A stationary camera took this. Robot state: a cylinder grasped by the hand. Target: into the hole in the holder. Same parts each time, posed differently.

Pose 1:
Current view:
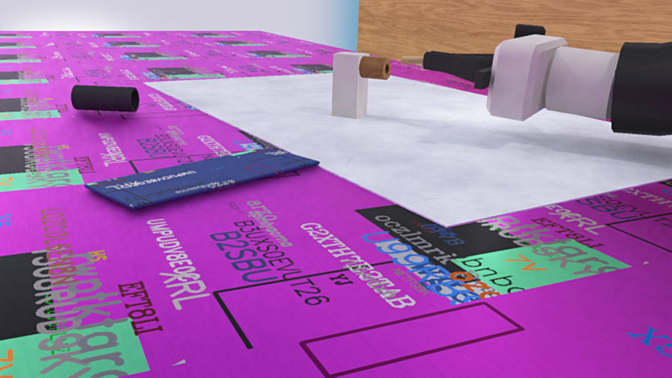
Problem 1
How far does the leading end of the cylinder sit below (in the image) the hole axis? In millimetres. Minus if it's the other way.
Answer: -7.8
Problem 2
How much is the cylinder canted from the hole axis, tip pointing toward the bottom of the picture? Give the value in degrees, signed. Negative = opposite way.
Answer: 4
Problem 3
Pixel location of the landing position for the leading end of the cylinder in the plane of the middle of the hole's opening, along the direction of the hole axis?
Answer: (389, 59)

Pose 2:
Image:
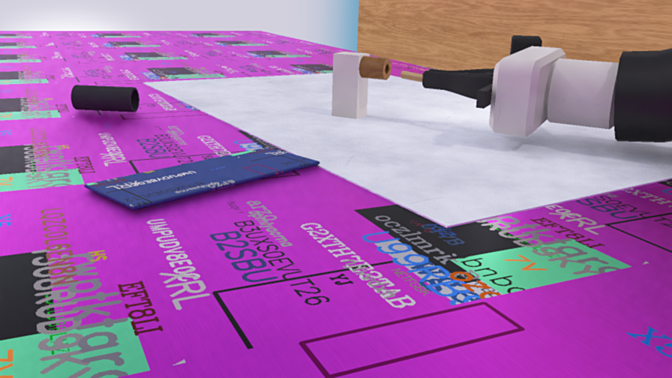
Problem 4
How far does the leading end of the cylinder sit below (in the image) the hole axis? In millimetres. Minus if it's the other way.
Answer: 3.1
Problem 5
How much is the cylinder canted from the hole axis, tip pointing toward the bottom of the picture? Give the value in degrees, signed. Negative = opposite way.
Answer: -5
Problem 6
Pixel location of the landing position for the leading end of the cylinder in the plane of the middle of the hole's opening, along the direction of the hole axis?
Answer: (388, 73)

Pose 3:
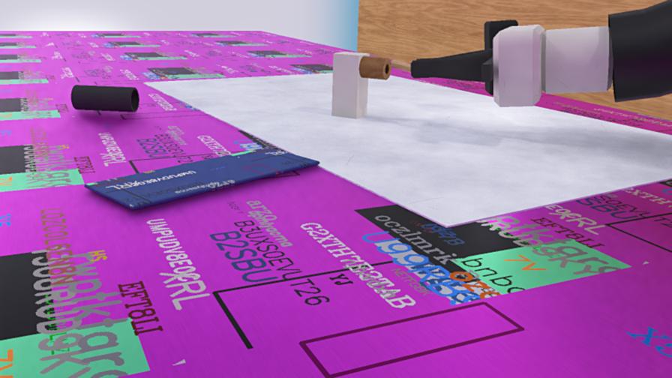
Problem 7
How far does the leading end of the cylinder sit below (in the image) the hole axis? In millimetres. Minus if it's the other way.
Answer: -4.8
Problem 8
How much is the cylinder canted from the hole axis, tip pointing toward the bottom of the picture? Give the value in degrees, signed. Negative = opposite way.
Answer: -9
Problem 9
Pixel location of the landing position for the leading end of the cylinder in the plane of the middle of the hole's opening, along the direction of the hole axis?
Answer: (388, 62)

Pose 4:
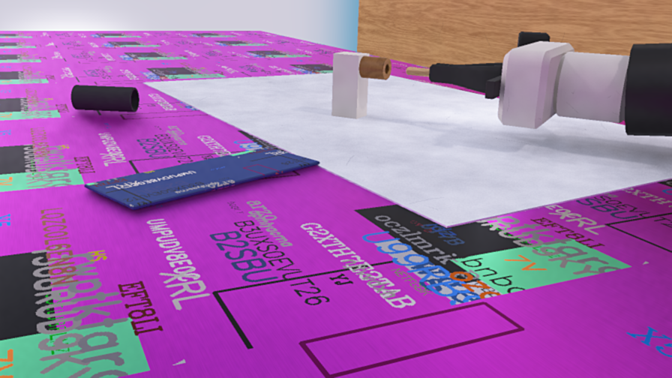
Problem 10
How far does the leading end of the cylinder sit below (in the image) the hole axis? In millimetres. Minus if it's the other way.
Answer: 0.0
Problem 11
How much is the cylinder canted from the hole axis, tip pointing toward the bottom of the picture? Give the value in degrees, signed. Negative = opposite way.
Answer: 0
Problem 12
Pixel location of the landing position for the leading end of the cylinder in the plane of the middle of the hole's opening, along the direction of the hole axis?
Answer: (387, 68)

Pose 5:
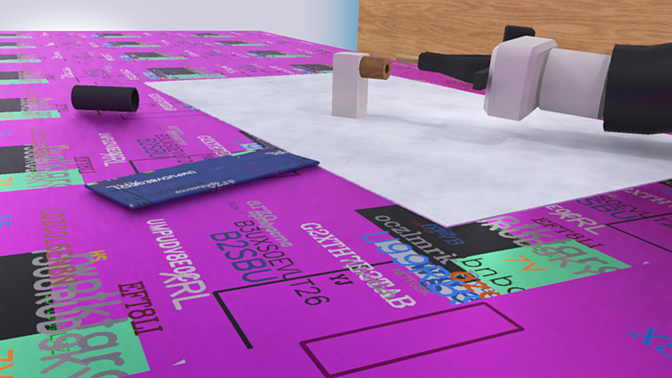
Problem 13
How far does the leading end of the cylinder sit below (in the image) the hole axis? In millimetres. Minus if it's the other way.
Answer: -9.5
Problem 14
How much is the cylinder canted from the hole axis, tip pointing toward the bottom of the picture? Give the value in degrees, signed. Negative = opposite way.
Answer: -3
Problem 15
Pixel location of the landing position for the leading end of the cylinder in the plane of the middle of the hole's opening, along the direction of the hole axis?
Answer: (393, 57)
